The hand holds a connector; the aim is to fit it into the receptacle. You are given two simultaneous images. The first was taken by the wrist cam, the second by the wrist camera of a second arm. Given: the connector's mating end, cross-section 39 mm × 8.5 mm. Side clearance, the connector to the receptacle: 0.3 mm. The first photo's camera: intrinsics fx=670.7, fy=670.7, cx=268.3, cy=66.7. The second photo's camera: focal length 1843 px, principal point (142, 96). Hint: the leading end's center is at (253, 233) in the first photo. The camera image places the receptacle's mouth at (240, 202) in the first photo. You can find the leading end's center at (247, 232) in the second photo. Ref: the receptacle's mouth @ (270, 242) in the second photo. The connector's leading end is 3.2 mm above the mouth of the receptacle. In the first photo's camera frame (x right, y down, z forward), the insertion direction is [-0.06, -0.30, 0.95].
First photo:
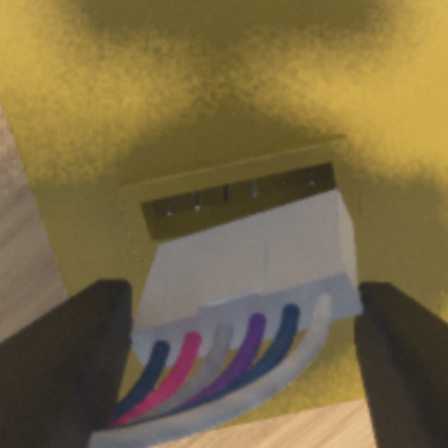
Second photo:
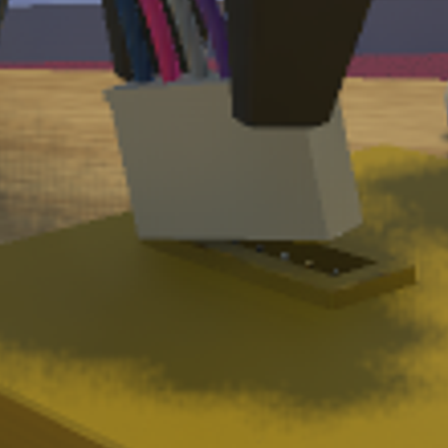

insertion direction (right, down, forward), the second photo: [0.06, 0.97, 0.22]

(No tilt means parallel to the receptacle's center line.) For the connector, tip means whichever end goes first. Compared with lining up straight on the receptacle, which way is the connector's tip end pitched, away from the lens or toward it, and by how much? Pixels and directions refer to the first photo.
Toward the lens, 6°

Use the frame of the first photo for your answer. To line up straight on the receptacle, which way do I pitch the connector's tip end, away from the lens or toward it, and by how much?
Away from the lens, 6°

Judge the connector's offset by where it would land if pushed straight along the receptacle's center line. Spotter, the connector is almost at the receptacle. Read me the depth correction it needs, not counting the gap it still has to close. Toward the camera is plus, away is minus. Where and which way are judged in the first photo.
+5.5 mm
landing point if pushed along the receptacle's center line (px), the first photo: (253, 224)

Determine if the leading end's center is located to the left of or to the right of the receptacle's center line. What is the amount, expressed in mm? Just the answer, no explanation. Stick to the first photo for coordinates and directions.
right, 2.3 mm

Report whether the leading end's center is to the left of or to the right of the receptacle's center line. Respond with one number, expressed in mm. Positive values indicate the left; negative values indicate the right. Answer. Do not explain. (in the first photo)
-2.3
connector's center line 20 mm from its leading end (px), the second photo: (221, 107)

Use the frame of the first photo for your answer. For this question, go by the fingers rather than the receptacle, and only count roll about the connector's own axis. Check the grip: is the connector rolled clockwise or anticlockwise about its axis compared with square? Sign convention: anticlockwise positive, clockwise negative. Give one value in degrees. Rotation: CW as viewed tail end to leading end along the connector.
24
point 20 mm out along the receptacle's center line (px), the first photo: (242, 257)
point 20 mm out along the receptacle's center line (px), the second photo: (264, 118)
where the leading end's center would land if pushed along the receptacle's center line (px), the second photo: (248, 252)

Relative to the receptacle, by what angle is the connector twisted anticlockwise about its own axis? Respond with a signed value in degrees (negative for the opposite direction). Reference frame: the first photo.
11

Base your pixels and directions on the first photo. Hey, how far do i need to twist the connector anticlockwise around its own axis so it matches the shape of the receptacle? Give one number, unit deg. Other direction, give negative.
-11
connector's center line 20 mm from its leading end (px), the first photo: (244, 304)
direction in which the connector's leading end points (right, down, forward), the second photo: [0.20, 0.97, 0.15]

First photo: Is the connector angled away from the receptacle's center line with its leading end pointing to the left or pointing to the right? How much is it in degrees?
right, 7°

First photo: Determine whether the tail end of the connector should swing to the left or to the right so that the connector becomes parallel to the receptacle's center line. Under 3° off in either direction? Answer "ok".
right
